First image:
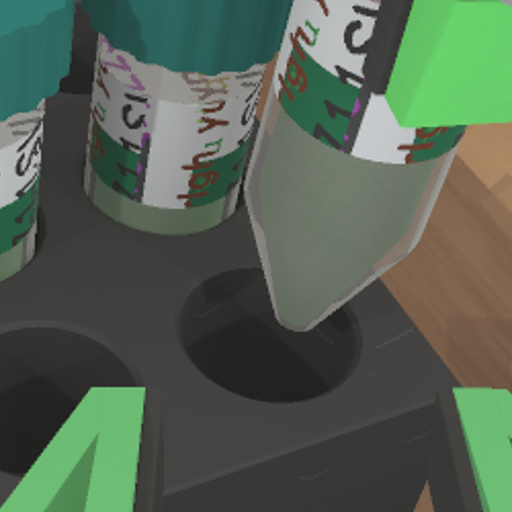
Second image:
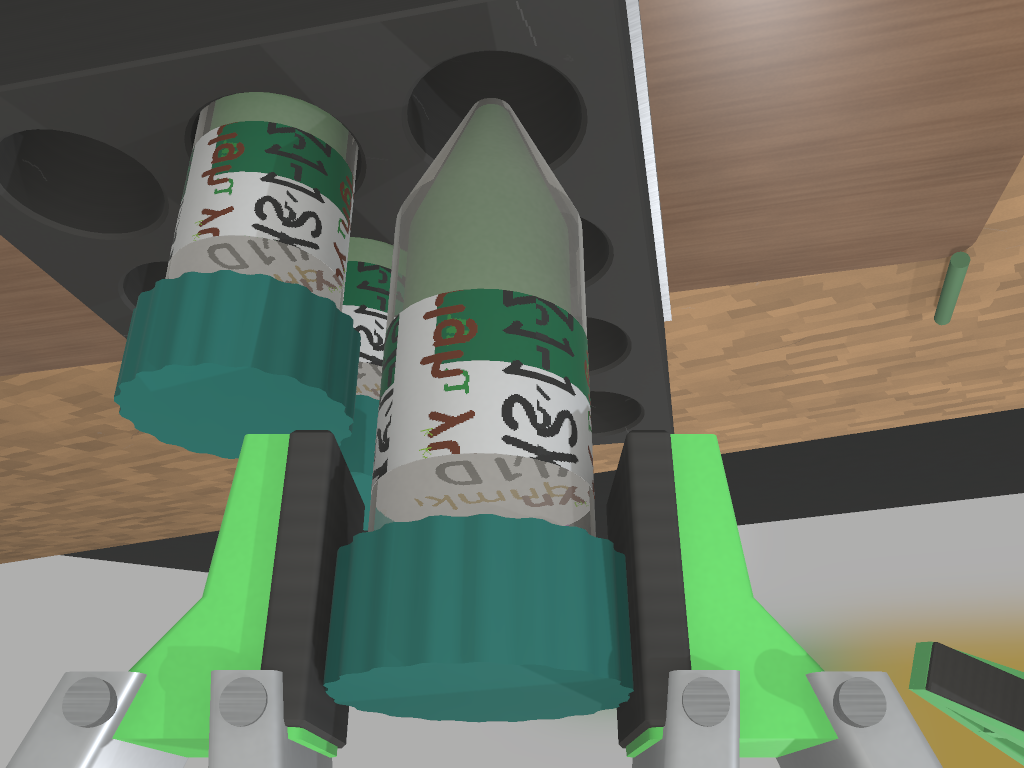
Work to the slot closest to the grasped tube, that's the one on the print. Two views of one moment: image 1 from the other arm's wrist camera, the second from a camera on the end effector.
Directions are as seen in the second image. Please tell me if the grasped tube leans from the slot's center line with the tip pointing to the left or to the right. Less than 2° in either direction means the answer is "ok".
ok

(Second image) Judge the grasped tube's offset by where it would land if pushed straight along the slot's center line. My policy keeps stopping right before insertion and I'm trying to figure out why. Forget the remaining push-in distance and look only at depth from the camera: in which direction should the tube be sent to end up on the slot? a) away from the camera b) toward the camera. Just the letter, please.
a

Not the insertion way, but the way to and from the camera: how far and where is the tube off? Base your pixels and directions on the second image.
4 mm too close to the camera

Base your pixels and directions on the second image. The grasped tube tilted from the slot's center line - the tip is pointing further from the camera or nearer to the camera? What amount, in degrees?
further, 3°

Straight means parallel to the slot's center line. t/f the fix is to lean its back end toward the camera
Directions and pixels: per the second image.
false
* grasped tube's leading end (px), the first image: [295, 315]
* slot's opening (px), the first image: [268, 328]
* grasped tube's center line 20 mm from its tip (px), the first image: [326, 225]
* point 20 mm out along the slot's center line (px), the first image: [291, 240]
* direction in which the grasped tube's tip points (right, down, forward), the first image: [-0.20, 0.67, 0.72]
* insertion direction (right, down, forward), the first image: [-0.15, 0.66, 0.73]
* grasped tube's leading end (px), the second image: [491, 114]
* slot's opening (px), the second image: [494, 124]
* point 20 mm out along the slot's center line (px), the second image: [493, 221]
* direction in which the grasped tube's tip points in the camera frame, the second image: [0.01, -0.87, 0.49]
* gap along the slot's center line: 2 mm
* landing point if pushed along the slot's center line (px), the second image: [491, 104]
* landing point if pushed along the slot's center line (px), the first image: [293, 324]
